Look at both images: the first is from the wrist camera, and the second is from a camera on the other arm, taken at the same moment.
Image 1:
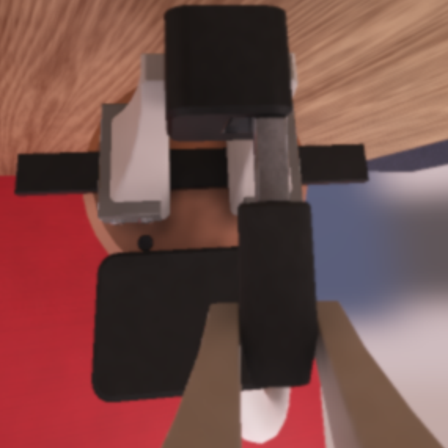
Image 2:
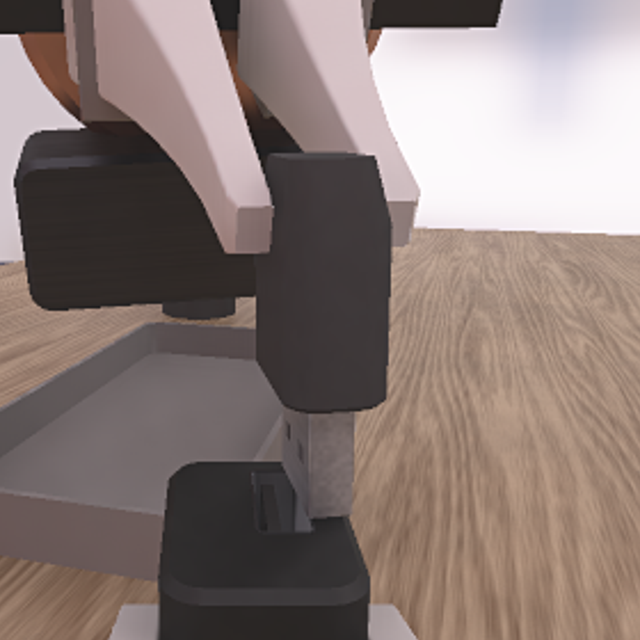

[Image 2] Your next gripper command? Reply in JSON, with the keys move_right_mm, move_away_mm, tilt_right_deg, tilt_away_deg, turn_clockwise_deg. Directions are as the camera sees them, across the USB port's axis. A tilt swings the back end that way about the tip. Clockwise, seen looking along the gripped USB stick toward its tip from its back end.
{"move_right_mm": -3.6, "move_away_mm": -2.0, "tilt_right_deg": 1, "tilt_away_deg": 0, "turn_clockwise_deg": 7}
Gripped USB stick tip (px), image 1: (268, 124)
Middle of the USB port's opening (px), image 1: (242, 125)
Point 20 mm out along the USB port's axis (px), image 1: (248, 260)
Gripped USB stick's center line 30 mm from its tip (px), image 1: (276, 336)
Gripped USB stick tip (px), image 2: (315, 490)
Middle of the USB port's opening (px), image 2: (279, 499)
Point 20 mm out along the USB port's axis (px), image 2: (284, 311)
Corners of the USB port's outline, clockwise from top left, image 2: (251, 471), (297, 471), (312, 532), (259, 532)
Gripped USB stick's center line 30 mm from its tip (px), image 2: (318, 202)
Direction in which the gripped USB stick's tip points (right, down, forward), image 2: [0.03, 0.97, 0.24]
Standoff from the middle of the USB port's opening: 0.3 mm
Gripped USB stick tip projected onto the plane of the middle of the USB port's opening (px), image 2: (315, 492)
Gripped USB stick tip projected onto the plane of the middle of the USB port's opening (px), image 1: (268, 123)
